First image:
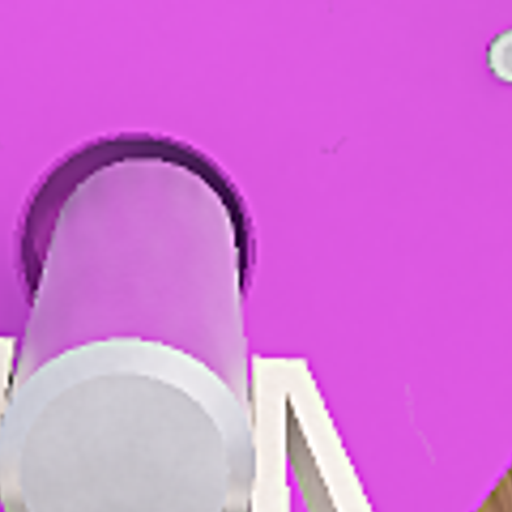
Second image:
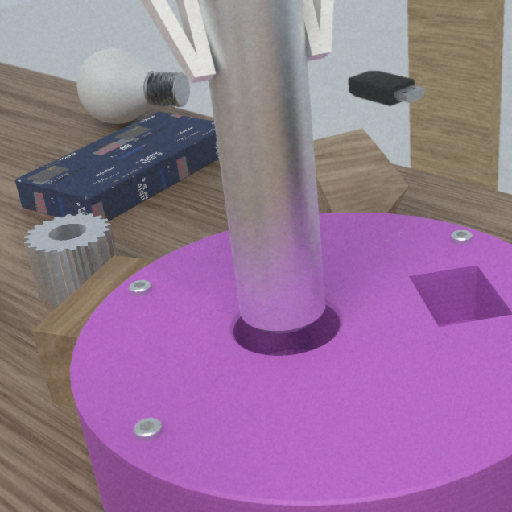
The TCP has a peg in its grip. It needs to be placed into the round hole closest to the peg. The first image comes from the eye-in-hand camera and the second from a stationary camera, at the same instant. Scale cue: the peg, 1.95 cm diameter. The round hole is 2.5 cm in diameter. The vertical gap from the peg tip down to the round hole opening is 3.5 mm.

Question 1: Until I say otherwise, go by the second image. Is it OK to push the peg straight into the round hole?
Yes. It's lined up and straight, so slide it straight in.
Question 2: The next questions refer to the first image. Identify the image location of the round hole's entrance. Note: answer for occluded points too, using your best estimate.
[134, 252]
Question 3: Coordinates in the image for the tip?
[144, 245]
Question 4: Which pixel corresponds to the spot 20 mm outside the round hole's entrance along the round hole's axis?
[130, 297]
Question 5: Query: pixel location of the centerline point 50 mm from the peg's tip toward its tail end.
[133, 374]
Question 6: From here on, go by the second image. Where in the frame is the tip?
[283, 314]
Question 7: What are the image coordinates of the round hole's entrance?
[286, 323]
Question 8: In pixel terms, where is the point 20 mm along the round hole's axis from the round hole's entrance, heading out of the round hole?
[278, 246]
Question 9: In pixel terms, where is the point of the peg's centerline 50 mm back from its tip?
[261, 102]
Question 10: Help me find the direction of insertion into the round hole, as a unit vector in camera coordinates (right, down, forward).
[0.07, 0.85, 0.52]
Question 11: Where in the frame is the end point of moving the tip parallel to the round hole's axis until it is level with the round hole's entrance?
[285, 327]
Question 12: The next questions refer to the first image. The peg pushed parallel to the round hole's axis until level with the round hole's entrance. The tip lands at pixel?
[144, 238]
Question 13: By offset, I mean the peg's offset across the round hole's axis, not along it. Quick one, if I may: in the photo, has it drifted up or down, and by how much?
Up, 2 mm
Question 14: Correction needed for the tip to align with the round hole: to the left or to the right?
left
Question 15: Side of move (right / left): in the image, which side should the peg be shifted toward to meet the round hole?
Left
